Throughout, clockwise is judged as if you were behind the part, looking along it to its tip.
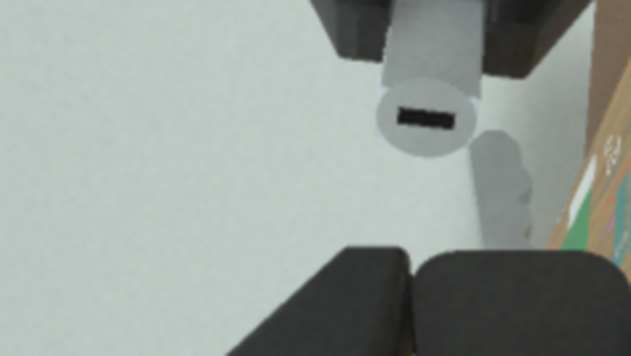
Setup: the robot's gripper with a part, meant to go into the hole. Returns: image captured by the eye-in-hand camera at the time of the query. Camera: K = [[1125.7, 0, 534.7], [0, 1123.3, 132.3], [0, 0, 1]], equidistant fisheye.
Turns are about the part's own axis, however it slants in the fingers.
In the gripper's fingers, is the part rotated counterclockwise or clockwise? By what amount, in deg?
clockwise, 7°
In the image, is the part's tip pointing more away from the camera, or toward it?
away
